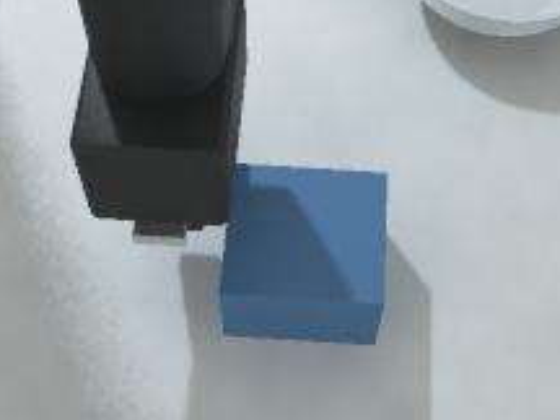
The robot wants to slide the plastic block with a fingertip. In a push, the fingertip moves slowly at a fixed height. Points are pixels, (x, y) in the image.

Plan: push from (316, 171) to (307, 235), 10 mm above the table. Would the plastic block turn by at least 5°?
No
